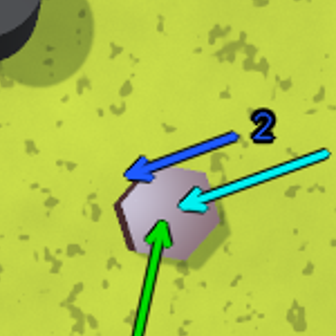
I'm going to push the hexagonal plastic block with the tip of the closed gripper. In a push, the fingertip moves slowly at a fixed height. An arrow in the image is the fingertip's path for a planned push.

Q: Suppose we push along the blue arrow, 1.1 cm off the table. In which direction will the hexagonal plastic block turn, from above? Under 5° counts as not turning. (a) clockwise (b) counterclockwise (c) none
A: b
